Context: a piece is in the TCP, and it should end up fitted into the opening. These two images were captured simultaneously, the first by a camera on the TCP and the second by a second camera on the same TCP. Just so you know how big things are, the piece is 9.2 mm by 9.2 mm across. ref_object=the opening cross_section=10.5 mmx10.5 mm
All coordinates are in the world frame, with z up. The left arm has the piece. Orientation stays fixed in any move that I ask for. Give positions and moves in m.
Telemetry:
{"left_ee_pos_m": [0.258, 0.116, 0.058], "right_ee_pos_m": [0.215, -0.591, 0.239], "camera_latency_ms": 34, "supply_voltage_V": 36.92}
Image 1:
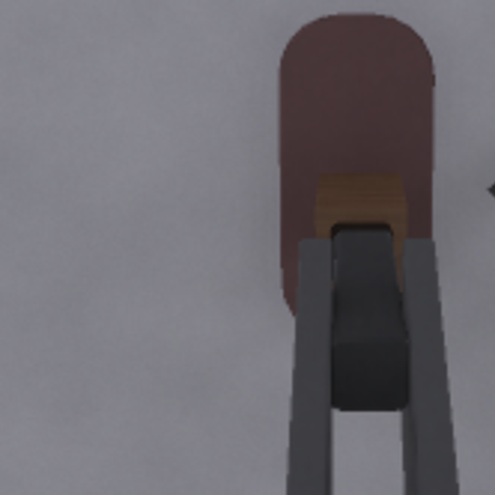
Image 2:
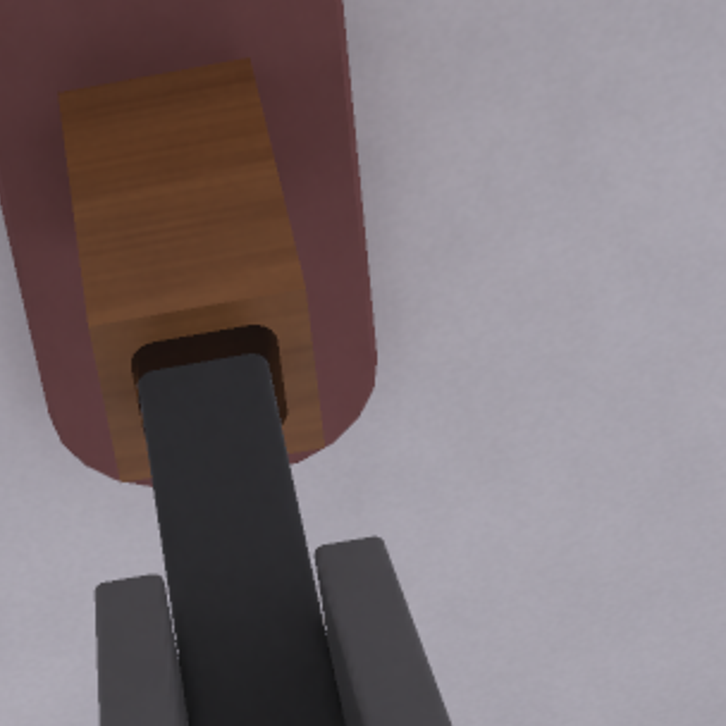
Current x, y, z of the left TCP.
[0.258, 0.116, 0.058]
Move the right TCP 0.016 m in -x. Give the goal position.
[0.199, -0.591, 0.239]
